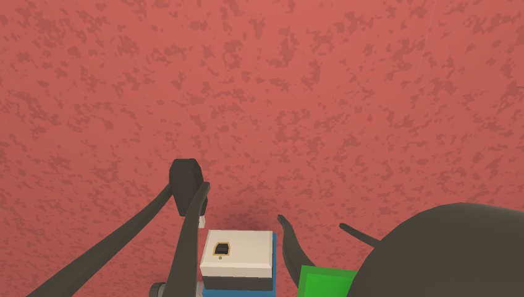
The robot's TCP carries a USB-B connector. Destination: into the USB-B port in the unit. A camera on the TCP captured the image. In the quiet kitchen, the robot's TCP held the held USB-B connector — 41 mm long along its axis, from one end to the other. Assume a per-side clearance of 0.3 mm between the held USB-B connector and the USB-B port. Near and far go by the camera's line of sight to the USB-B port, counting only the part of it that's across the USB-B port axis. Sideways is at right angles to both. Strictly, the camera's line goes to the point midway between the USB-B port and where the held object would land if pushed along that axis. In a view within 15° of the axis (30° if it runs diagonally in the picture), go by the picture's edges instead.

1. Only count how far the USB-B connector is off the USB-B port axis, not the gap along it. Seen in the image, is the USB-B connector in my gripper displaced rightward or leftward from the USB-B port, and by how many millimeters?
Leftward, 10.2 mm

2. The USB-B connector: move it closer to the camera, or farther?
Farther
